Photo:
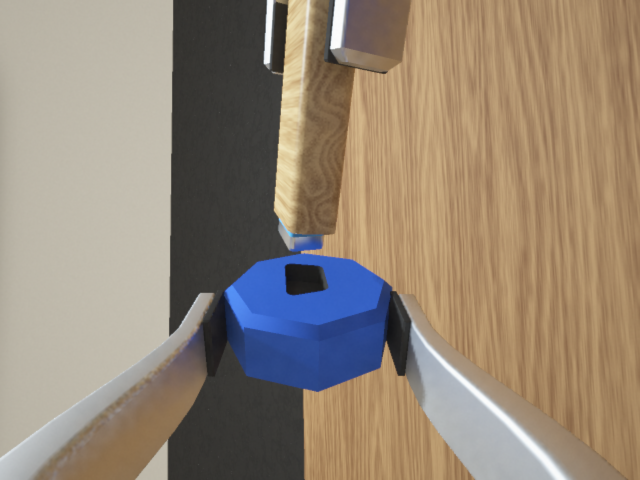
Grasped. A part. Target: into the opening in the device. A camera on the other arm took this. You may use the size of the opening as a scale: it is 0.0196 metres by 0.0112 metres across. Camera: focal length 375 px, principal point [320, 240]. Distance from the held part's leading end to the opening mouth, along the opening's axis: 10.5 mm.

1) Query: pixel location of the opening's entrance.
[305, 277]
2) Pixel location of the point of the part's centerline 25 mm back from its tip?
[309, 145]
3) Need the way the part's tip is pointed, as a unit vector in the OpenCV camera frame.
[-0.10, 0.95, 0.29]
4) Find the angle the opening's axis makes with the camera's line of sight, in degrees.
63.8
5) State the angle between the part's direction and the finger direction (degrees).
0.0
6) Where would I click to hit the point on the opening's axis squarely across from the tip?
[305, 242]
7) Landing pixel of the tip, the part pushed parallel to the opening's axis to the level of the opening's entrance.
[300, 276]
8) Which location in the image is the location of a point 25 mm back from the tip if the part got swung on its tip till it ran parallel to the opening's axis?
[300, 145]
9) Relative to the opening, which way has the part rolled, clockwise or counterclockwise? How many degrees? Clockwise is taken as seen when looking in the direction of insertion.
8.8 degrees counterclockwise
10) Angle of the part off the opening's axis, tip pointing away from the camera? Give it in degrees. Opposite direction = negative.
-3.3
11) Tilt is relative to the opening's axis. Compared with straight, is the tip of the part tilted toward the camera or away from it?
The tip is tilted 3.3° toward the camera.
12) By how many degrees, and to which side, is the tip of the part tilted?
4.8° to the left
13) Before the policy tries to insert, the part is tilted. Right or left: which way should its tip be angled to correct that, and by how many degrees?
Right, 4.8 degrees
